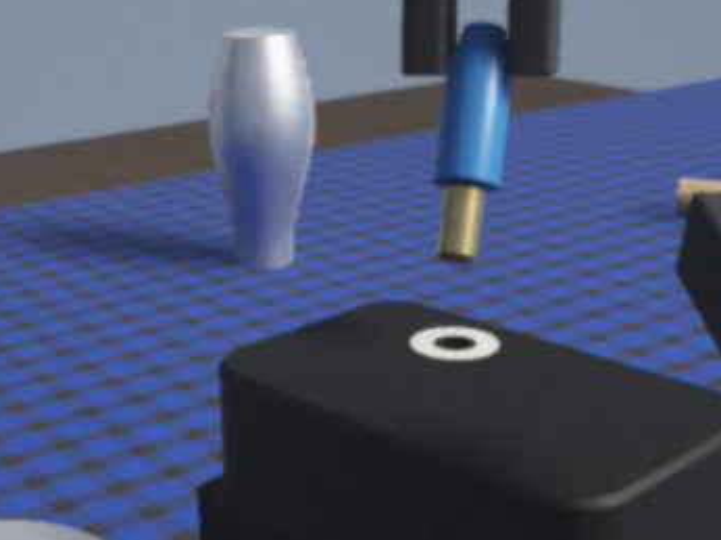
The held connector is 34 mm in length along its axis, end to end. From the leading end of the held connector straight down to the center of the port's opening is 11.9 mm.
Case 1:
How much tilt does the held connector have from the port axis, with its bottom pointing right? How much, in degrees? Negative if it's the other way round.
-6

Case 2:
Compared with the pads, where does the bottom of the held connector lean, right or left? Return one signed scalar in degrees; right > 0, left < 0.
-2

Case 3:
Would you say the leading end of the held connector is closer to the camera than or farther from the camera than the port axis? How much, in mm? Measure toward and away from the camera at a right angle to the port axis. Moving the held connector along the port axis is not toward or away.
0 mm

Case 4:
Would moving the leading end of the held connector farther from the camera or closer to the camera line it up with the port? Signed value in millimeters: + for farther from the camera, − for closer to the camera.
0

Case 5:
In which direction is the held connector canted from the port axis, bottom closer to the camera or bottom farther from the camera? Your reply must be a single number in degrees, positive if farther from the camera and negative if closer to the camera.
-27

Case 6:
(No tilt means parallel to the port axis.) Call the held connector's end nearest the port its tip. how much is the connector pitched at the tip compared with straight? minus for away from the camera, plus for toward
+27°

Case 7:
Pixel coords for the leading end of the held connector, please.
(455, 262)

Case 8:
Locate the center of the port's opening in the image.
(454, 343)

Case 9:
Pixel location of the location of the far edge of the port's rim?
(454, 335)

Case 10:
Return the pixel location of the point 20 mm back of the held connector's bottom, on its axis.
(473, 122)

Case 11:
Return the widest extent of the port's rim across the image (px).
45

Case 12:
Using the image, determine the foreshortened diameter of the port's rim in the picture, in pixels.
16

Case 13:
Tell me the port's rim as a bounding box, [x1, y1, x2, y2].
[431, 335, 477, 351]

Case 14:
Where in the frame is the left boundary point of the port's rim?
(431, 342)

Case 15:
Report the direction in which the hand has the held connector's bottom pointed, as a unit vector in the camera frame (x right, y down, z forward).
[-0.14, 0.98, -0.14]

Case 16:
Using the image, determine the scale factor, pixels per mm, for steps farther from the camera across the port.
2.5

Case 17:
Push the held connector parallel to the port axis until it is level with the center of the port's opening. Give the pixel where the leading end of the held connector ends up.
(454, 343)

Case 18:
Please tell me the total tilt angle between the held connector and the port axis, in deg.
28
